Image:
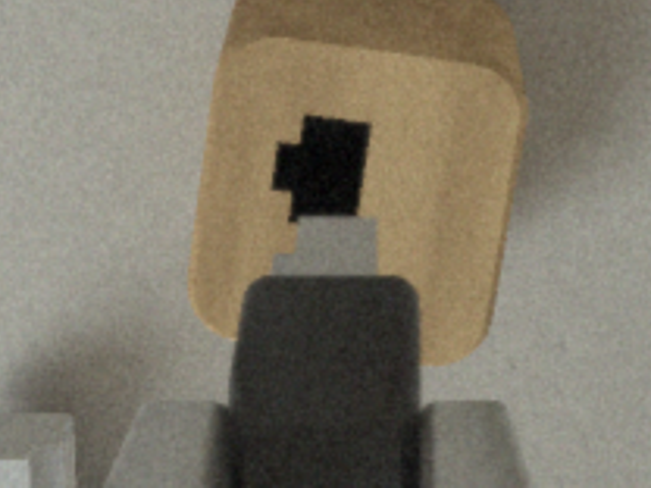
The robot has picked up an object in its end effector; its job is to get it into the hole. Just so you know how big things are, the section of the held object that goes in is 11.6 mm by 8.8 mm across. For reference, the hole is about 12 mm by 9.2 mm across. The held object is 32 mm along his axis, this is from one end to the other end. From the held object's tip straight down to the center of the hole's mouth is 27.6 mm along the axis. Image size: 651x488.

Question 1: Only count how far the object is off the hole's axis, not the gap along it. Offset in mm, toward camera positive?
3.5 mm
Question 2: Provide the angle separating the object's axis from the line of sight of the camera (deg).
29 degrees
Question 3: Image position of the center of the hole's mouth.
(329, 173)
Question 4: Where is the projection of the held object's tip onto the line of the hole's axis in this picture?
(316, 315)
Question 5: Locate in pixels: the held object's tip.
(338, 279)
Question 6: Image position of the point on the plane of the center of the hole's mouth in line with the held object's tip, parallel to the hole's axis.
(348, 142)
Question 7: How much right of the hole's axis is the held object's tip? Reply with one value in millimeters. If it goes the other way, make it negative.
1.6
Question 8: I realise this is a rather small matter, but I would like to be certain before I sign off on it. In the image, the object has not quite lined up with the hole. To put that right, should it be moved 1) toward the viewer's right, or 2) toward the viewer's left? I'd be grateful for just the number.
2
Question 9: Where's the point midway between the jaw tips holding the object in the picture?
(326, 471)
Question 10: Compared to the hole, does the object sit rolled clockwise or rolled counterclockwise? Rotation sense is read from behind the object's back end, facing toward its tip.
Counterclockwise
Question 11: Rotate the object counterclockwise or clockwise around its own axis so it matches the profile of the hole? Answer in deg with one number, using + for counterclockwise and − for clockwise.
-8
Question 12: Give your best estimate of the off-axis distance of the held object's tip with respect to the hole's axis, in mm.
3.9 mm
